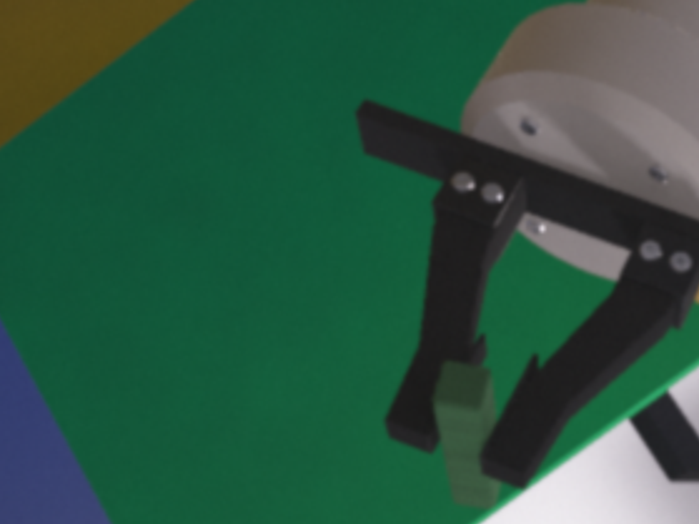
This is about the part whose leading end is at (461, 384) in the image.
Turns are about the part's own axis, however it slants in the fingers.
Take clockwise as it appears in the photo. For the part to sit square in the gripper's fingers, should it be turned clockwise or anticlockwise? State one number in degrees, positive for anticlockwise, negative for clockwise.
-13

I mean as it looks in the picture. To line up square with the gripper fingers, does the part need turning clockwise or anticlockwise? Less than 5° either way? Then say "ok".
clockwise
